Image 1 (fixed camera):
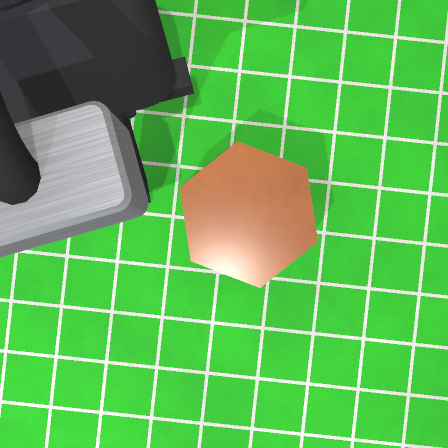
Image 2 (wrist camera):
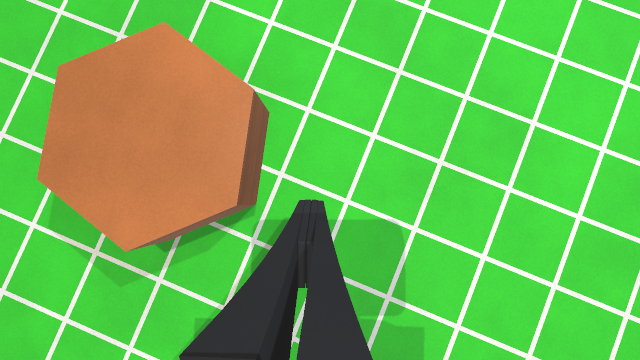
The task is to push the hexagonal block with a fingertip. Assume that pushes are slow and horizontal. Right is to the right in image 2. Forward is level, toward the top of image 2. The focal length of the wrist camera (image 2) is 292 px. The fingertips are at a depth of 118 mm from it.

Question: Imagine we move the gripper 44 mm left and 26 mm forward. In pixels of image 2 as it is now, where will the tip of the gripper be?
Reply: (205, 155)

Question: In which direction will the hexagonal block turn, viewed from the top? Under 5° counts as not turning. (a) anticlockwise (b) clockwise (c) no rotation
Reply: c

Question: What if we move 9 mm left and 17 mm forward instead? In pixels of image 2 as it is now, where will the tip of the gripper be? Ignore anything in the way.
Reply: (290, 176)
